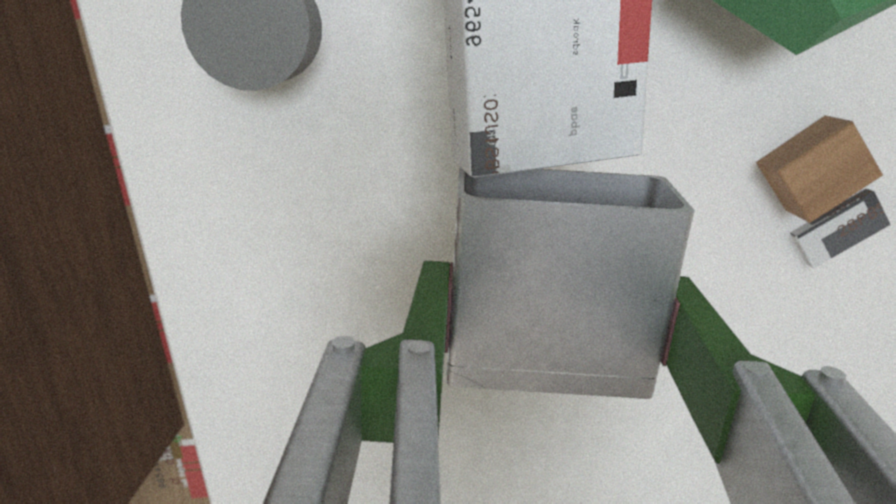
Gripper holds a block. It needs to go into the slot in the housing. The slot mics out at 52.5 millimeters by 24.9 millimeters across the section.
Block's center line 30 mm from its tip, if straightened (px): [559, 38]
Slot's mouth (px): [568, 186]
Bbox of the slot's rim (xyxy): [463, 165, 689, 210]
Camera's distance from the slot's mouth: 16.5 cm
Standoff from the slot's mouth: 3.8 mm
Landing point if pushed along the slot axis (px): [543, 170]
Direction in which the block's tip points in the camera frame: [0.06, 0.91, 0.41]

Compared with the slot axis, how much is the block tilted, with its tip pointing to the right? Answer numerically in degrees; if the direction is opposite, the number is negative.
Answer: 6

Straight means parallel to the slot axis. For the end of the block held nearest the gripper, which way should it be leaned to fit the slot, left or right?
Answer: right
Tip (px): [545, 157]

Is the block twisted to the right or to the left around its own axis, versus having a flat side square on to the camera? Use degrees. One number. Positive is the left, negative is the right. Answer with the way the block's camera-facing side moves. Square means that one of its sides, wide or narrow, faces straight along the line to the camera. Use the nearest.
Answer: -23

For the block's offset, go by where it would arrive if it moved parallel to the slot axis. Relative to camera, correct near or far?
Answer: Near

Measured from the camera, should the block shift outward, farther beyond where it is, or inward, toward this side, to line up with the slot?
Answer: Inward

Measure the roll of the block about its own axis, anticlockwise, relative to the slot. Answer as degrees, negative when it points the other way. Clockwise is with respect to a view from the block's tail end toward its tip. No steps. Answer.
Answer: 17
